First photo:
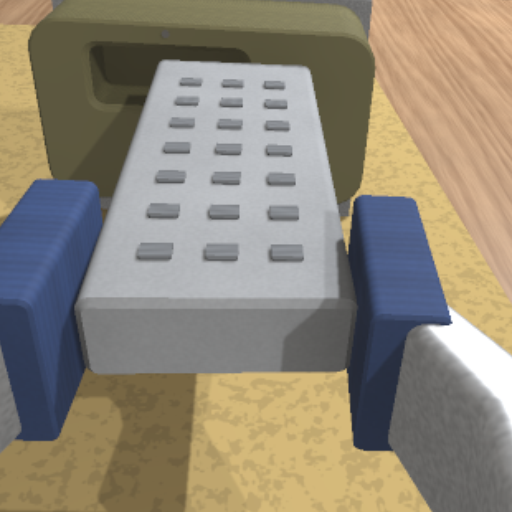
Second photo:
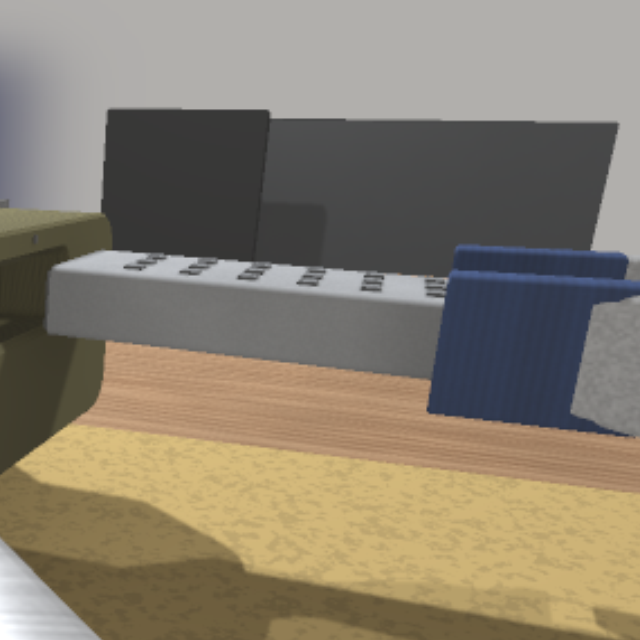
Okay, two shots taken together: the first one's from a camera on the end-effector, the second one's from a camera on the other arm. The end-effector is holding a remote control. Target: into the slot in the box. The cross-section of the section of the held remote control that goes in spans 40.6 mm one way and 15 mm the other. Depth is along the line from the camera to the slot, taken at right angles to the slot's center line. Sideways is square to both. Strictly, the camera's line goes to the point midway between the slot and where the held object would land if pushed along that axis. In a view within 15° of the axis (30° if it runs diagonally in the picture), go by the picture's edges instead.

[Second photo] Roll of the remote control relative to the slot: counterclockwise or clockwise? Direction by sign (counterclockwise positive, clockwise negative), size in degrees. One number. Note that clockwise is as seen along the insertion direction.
0
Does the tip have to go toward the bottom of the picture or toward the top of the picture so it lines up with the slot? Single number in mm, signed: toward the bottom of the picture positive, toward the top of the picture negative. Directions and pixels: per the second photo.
3
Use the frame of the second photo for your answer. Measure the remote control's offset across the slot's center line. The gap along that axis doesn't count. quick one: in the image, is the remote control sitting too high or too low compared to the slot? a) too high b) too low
a
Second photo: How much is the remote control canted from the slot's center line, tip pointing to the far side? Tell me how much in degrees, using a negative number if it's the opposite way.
-2
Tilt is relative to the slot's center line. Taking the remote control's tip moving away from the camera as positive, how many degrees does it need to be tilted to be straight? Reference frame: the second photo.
2°
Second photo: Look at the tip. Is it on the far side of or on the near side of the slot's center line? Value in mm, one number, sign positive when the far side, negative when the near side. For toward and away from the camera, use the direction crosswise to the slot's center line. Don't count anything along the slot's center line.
18
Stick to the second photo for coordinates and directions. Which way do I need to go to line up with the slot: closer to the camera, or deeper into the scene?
Closer to the camera.
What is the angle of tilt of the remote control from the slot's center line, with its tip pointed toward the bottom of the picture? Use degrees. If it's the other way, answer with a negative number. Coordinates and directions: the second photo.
-1
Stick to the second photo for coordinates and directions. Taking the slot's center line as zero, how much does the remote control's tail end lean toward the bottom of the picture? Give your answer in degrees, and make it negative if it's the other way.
1
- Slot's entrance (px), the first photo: (168,80)
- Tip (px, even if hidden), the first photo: (235,88)
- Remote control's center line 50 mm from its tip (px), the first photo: (229,176)
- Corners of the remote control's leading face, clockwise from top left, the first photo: (161,62), (306,68), (303,113), (164,108)
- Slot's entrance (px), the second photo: (32,297)
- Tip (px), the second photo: (72,288)
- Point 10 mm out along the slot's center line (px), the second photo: (75,301)
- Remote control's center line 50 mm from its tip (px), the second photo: (292,311)
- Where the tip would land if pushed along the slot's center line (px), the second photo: (61,287)
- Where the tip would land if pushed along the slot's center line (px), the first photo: (235,84)
